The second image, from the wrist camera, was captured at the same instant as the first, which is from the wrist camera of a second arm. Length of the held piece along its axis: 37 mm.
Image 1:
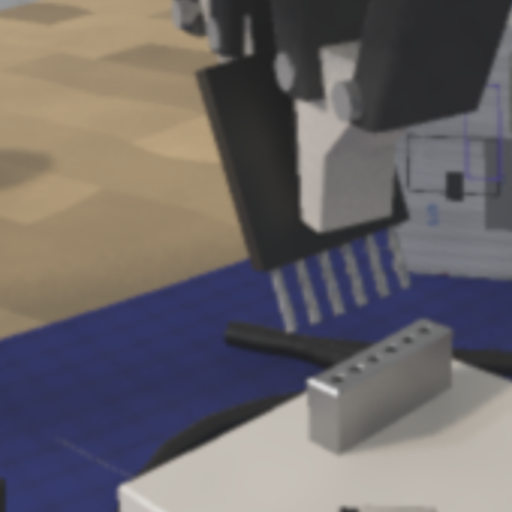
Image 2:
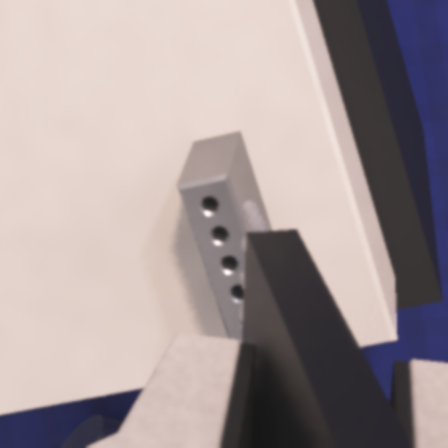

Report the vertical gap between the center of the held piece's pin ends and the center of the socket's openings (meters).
0.0071 m
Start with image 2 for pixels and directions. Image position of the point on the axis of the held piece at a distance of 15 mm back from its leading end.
[282, 393]
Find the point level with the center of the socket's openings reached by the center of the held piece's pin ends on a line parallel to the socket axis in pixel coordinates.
[254, 250]
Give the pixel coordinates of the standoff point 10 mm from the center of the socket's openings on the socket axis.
[218, 344]
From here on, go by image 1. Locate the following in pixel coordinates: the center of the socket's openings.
[382, 353]
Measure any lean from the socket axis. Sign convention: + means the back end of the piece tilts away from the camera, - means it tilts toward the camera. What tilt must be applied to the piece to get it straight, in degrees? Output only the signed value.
-14
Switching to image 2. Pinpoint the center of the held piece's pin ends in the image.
[245, 294]
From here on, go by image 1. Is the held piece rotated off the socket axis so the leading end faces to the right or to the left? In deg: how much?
right, 14°
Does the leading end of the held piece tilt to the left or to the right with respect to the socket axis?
right
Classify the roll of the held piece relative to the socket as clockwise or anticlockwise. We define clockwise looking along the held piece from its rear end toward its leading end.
clockwise
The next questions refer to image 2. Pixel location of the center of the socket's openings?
[234, 279]
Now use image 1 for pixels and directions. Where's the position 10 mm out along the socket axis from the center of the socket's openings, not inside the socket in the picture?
[381, 288]
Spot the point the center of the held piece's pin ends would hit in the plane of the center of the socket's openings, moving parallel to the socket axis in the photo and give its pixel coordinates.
[352, 354]
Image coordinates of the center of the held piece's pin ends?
[350, 308]
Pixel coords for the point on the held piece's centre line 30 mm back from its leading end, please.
[288, 95]
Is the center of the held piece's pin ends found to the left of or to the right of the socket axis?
left
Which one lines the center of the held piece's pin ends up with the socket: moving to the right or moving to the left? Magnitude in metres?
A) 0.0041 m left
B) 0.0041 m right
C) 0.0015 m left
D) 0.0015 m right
B
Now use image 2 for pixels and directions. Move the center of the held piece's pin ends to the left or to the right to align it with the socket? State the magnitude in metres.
left, 0.0015 m
